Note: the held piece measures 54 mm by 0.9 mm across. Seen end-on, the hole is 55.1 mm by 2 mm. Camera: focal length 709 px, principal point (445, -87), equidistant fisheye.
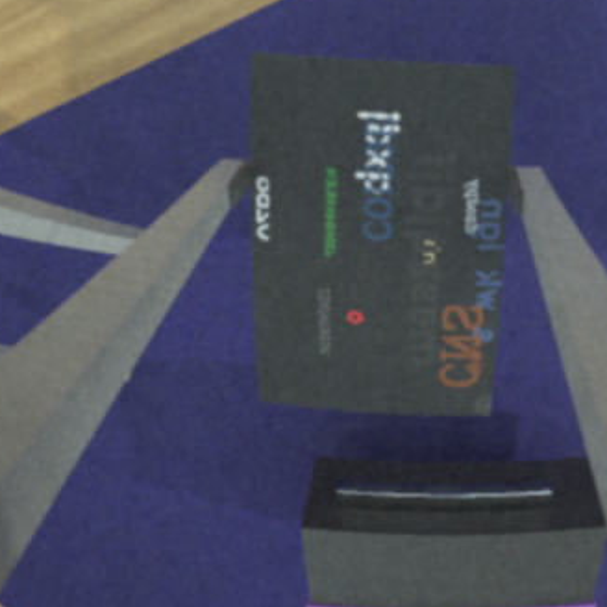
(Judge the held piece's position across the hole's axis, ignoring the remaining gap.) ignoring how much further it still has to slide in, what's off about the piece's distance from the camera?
it's too close
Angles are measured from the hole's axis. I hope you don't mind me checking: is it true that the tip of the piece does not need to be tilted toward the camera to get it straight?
Yes
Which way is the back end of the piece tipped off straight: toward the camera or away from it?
The back end is tipped away from the camera.
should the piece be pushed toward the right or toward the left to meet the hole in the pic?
toward the right
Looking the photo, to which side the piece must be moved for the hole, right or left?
Right
